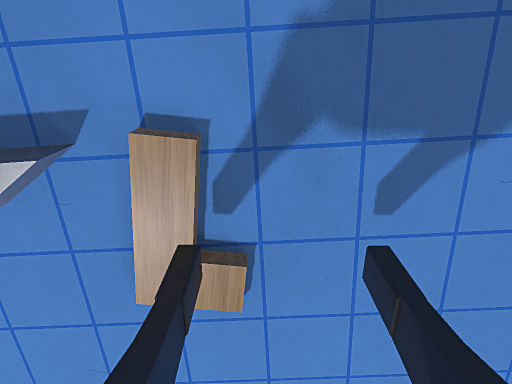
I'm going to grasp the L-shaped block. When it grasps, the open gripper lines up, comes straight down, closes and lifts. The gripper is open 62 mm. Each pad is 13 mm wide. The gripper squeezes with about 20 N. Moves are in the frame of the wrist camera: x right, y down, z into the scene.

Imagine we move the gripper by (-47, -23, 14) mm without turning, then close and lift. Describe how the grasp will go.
It's held firmly, and lifts cleanly.
